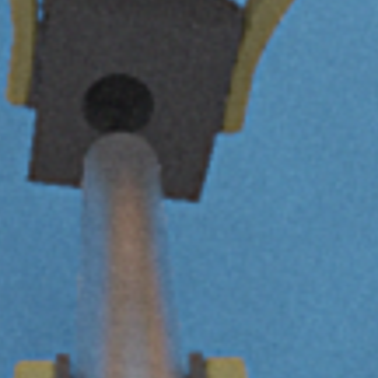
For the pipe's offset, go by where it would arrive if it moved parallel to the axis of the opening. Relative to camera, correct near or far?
Near
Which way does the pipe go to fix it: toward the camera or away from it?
Toward the camera, 6.2 mm.
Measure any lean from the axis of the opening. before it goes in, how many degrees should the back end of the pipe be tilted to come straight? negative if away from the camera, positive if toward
-7°
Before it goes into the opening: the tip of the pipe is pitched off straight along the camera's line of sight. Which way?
Away from the lens
